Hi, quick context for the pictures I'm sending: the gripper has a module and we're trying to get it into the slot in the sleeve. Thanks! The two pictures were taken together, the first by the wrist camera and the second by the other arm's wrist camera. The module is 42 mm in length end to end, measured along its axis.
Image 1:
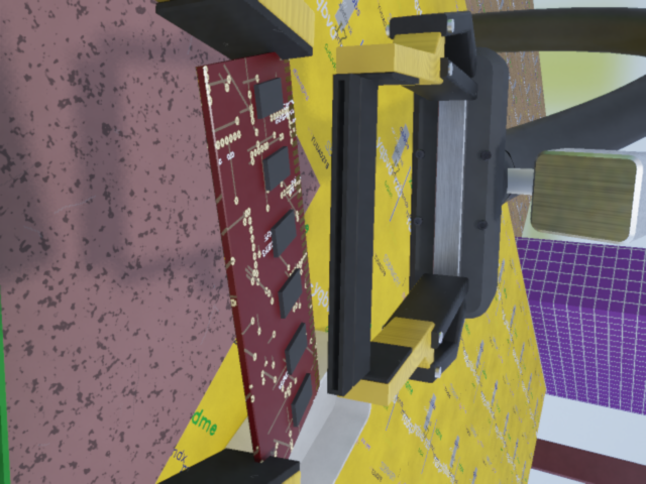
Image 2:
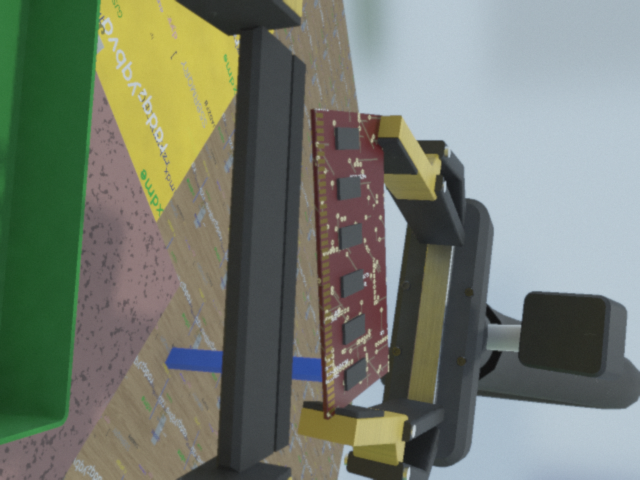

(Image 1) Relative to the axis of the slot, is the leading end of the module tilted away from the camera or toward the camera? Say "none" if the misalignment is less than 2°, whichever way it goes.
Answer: away

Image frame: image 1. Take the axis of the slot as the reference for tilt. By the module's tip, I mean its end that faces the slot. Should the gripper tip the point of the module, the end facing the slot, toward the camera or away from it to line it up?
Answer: Toward the camera

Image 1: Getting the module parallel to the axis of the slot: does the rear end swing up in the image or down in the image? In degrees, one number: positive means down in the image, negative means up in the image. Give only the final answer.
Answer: -15.2

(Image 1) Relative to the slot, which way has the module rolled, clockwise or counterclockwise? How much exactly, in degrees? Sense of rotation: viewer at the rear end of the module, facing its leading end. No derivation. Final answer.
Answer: counterclockwise, 1.2°
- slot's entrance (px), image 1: [338, 241]
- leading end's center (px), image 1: [303, 235]
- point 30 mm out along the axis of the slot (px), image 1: [288, 258]
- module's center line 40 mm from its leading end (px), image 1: [239, 313]
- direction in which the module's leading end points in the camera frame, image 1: [0.25, -0.36, 0.90]
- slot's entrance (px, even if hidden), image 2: [288, 250]
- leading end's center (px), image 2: [319, 270]
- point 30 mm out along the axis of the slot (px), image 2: [333, 257]
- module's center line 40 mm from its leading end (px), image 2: [381, 247]
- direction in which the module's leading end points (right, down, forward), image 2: [-0.51, 0.14, -0.85]
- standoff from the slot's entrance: 21.1 mm
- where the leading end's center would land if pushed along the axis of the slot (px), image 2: [285, 267]
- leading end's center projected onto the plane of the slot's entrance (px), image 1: [336, 226]

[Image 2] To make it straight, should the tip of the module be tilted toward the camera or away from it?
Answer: The tip should be tilted 7.7° toward the camera.

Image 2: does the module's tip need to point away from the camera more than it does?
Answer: no
